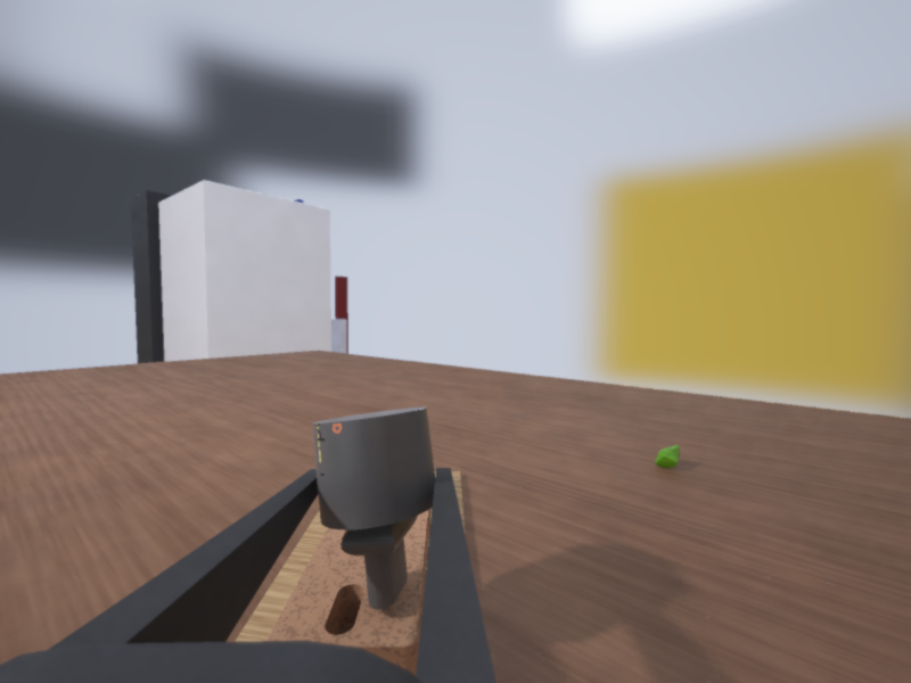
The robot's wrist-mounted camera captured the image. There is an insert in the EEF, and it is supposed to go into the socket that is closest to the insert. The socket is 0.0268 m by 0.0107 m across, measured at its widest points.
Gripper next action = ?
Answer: Swing the insert's rear end 5° right and 12° towards the camera, pivoting on its bottom. Roll it 10° counterclockwise, as seen from its rear end. Shift the insert 1.67 cm left and 0.17 cm towards the camera. Then push it straight in.
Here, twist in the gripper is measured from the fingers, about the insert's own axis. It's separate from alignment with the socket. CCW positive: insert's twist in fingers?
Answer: -11°
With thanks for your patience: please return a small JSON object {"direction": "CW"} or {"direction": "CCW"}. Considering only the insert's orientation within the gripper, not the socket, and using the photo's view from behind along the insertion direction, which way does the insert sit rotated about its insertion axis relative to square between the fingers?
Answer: {"direction": "CW"}
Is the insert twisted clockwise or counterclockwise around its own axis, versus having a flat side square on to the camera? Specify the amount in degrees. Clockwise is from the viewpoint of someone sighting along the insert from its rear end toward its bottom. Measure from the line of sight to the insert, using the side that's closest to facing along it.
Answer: 21° clockwise
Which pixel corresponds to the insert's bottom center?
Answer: x=389, y=591
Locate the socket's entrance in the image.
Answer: x=345, y=607
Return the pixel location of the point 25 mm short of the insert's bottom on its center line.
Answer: x=382, y=526
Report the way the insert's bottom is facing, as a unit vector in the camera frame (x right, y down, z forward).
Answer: [0.13, 0.99, -0.12]
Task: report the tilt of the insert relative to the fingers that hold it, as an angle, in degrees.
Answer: 99
